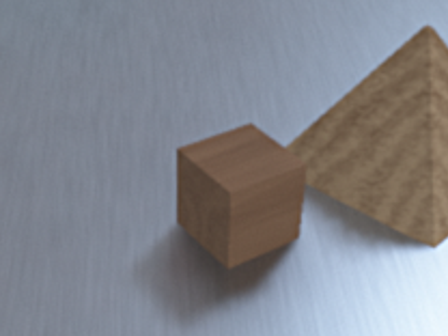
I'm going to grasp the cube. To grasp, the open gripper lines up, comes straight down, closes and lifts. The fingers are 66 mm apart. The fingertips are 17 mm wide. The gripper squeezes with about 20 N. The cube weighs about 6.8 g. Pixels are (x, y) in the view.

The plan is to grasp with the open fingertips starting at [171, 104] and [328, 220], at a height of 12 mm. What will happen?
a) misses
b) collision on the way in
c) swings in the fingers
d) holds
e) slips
d
